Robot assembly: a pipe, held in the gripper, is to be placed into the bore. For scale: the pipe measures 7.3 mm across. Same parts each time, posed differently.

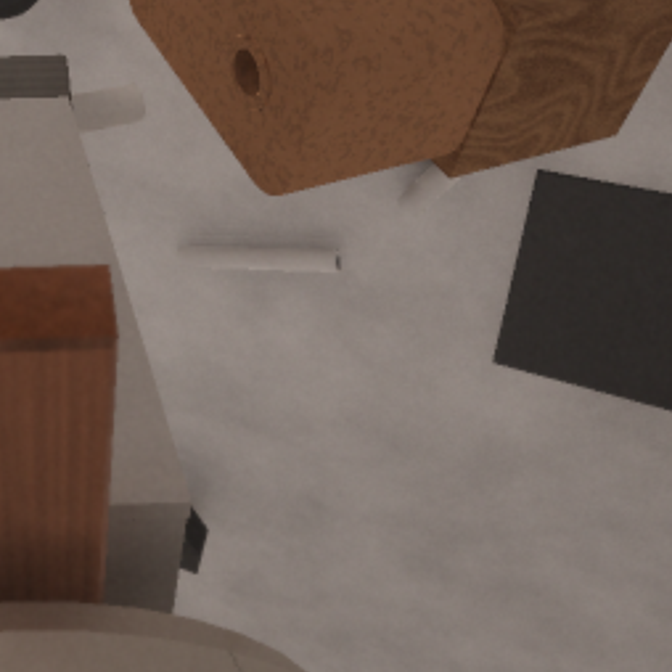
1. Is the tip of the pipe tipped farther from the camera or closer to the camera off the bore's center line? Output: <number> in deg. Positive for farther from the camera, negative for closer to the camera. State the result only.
2
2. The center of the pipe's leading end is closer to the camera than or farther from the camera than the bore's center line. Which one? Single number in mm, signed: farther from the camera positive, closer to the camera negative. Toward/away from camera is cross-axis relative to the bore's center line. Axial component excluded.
-1.6

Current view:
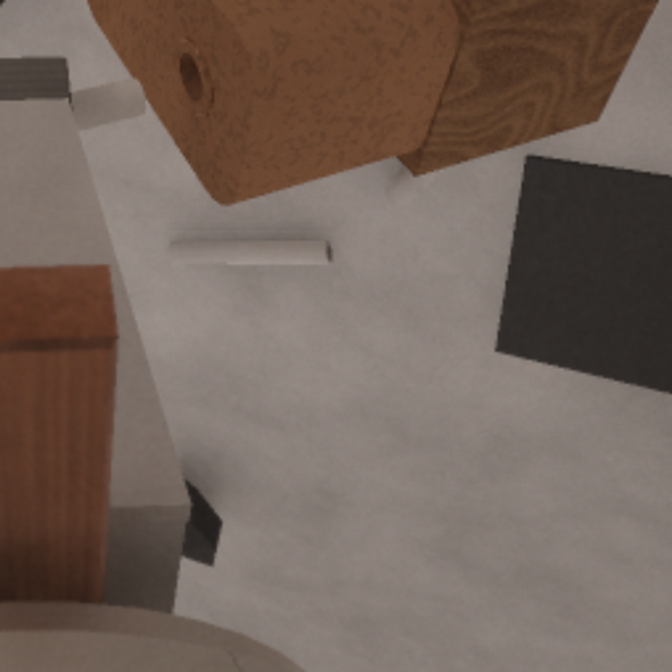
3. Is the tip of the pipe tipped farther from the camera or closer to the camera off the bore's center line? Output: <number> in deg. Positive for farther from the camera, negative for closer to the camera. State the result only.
0
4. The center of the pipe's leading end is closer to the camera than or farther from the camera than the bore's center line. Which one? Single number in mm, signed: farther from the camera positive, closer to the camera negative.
-0.2

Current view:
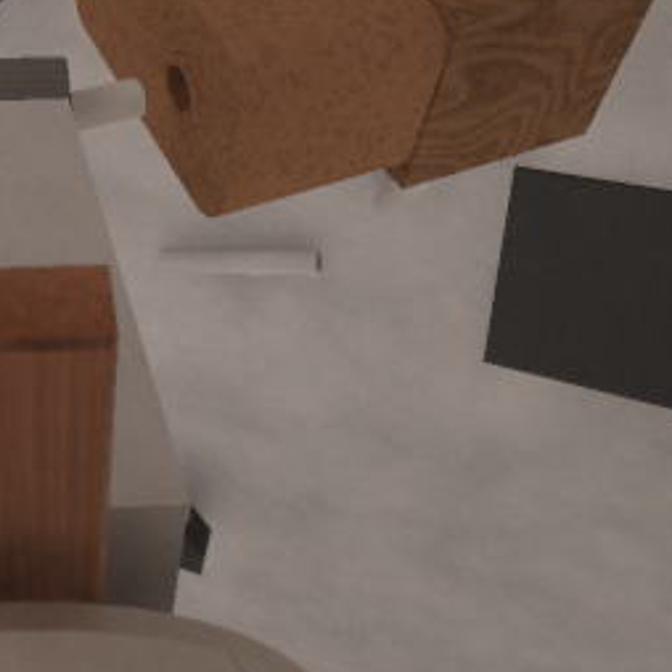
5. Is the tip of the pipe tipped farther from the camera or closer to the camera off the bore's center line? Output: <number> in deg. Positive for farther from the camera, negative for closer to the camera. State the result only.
0
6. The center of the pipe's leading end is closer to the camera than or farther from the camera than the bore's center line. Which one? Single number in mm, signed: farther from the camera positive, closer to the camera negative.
-1.0

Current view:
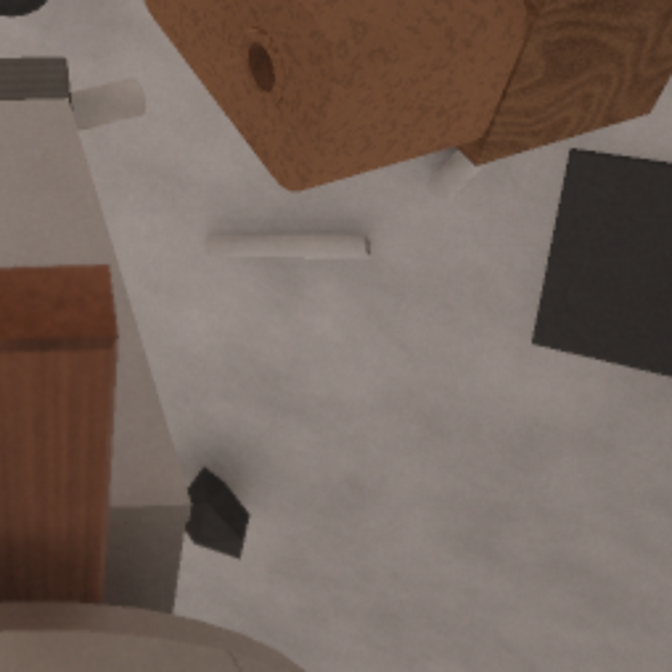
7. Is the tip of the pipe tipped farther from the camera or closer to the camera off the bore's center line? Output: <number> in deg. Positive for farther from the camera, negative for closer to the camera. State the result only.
0
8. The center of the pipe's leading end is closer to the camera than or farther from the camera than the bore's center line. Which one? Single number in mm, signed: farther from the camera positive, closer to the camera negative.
0.0

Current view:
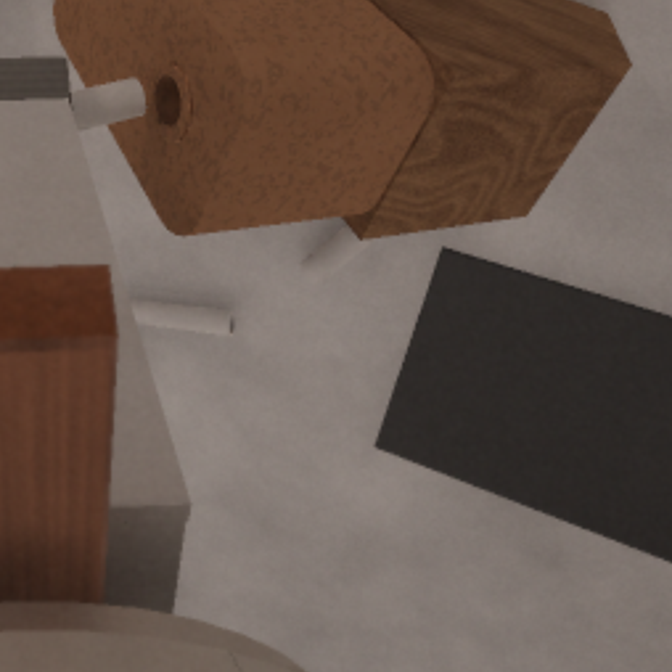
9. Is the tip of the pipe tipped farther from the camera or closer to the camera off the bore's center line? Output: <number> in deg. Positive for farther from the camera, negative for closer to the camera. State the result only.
-8
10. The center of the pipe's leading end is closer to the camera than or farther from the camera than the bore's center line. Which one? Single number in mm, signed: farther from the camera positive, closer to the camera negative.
1.0

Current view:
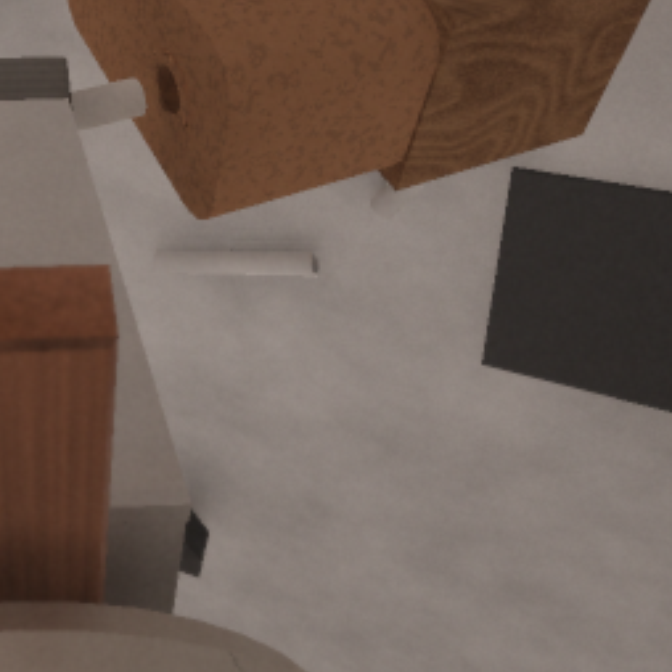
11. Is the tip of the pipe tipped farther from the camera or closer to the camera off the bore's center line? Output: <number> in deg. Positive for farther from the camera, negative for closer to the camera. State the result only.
0
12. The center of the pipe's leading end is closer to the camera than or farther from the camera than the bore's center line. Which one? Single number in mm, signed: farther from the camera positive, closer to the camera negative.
0.5

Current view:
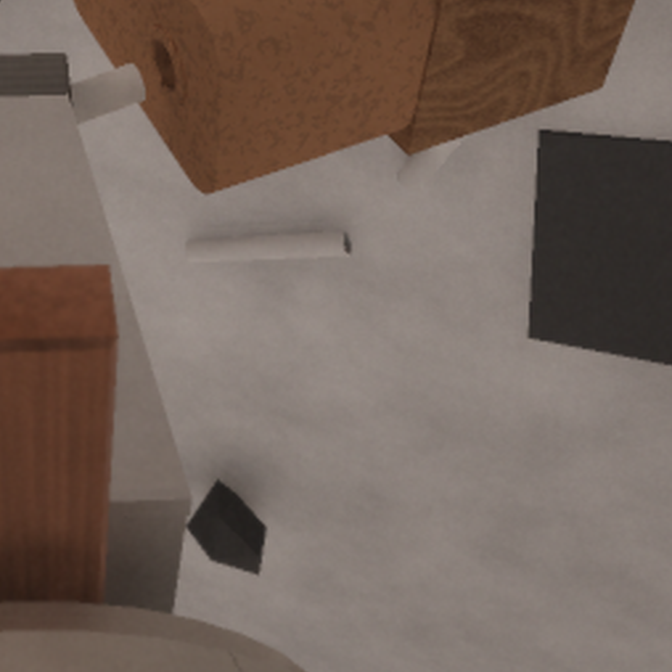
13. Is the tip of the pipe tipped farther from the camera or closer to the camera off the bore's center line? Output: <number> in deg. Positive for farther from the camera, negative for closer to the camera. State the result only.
-3
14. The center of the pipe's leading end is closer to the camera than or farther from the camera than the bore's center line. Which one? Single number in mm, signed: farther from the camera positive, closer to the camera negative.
-0.4

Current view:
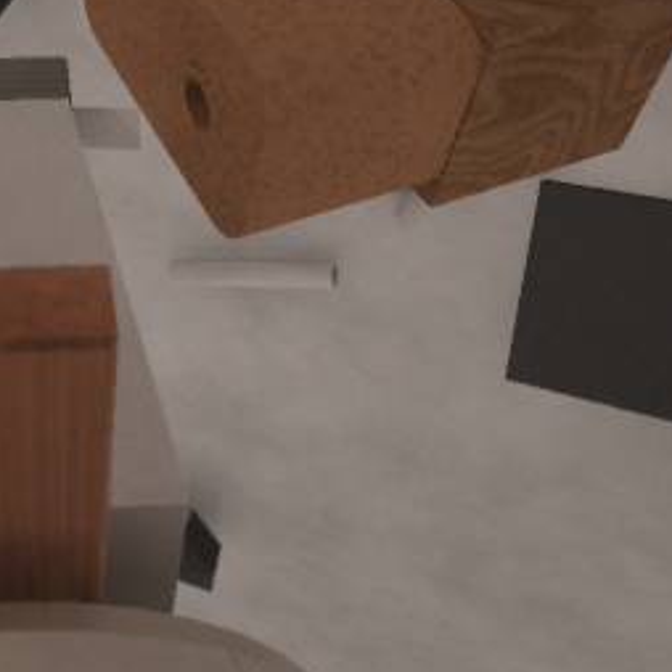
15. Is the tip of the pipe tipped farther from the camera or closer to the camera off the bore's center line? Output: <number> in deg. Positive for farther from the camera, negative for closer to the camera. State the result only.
-15
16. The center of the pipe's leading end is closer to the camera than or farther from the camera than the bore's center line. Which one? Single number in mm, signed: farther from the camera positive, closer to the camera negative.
0.9
